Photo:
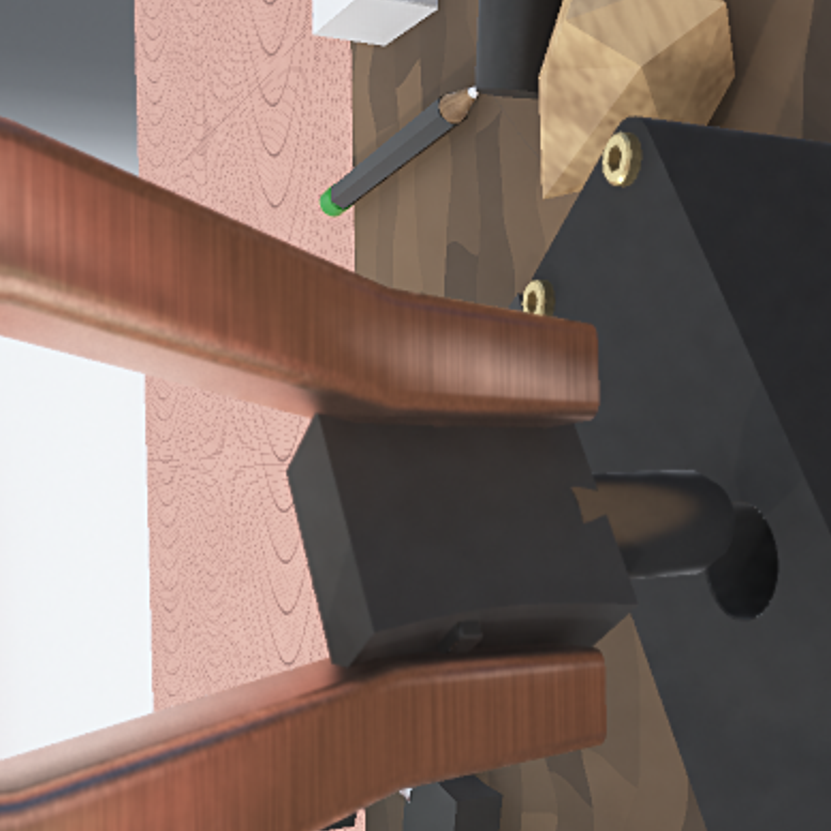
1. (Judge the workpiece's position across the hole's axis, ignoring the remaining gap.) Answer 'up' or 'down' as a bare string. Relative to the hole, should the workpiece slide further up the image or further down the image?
down
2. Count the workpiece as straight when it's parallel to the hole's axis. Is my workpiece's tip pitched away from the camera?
Yes.
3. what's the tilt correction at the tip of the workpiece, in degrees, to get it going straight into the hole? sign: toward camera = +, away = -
+2°
